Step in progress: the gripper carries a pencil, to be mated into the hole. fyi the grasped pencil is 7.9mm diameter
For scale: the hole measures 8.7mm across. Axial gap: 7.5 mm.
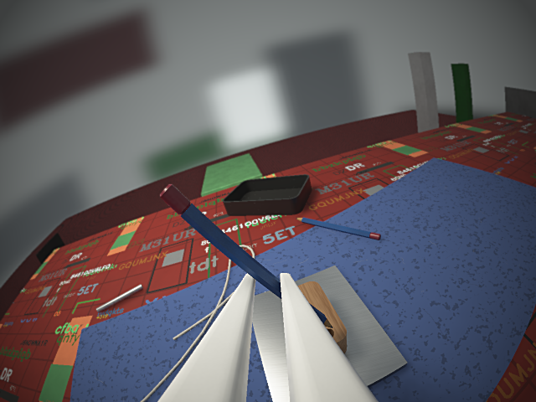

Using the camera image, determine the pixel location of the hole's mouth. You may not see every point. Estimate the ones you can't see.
(328, 333)
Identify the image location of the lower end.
(332, 327)
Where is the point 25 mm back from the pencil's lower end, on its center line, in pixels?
(311, 312)
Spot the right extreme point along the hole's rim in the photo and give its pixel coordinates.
(334, 332)
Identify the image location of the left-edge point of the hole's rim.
(321, 334)
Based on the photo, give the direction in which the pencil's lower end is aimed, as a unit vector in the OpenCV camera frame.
[0.67, 0.68, 0.31]
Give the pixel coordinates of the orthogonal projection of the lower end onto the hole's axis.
(327, 328)
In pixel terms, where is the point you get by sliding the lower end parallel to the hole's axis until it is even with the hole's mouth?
(332, 333)
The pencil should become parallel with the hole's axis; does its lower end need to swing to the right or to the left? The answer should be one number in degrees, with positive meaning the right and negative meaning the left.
-27
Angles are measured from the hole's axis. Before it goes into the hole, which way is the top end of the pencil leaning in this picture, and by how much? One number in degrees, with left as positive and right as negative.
27°
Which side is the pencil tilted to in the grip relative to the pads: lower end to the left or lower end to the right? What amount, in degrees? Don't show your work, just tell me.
42° right
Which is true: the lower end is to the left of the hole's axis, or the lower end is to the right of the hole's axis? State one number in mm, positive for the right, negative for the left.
3.4
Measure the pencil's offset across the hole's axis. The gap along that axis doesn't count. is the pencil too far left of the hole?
no
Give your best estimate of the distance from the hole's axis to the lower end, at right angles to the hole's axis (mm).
3.4
